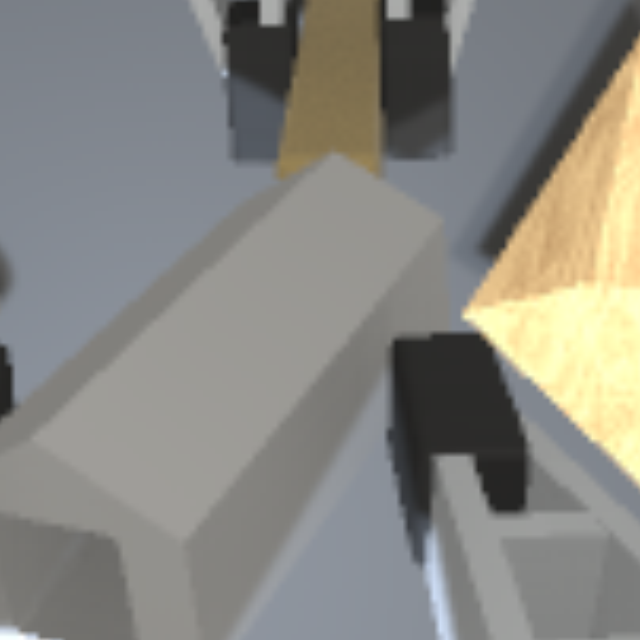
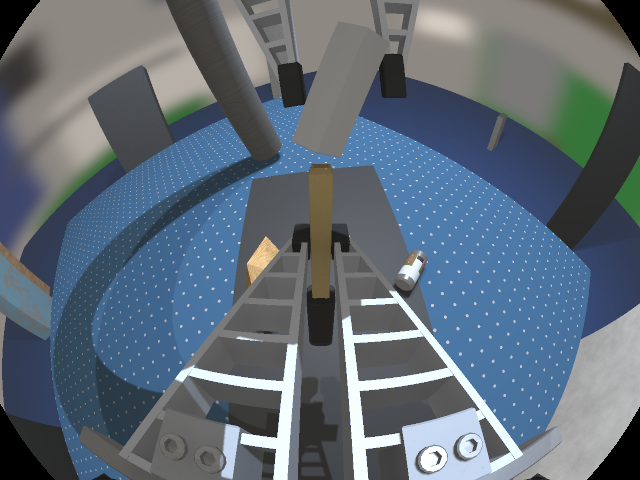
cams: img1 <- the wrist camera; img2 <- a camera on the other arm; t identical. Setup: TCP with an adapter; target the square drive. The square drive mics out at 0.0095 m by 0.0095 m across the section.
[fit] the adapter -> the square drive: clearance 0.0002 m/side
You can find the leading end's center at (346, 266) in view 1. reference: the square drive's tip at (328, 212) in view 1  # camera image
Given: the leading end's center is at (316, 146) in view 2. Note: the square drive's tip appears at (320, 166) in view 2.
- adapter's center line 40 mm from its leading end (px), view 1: (125, 517)
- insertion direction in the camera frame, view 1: [0.10, -0.47, 0.88]
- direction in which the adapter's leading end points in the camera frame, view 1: [0.43, -0.44, 0.79]
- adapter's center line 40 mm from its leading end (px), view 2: (353, 52)
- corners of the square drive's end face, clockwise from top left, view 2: (311, 163), (330, 163), (331, 169), (310, 169)
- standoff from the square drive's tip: 7.7 mm
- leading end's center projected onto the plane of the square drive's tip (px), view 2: (316, 164)
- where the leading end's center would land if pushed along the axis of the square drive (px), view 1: (348, 229)
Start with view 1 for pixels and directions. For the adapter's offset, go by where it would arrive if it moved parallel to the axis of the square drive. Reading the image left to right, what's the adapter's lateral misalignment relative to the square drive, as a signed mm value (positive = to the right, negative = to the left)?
+2.1 mm
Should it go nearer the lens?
Yes
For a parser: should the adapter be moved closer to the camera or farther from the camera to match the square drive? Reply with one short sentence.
It should be moved closer to the camera.
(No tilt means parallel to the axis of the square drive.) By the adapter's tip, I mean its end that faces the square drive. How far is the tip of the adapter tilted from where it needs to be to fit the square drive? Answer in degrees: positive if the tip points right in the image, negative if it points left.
+20°
